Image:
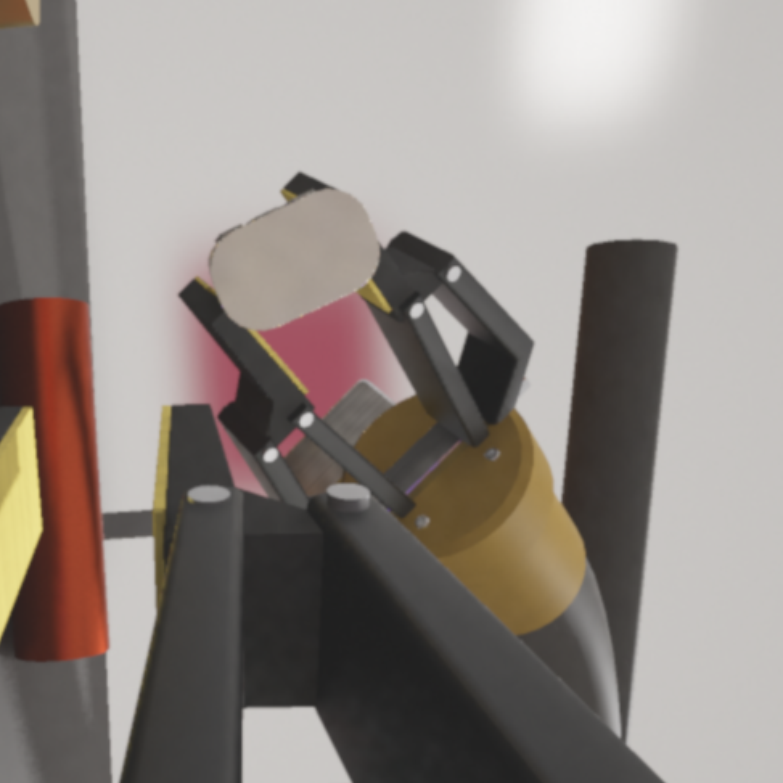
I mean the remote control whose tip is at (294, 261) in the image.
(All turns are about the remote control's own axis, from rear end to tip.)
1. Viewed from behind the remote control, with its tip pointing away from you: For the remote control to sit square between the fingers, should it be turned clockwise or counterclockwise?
clockwise

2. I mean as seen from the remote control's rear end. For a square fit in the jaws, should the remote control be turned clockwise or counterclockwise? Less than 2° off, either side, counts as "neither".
clockwise
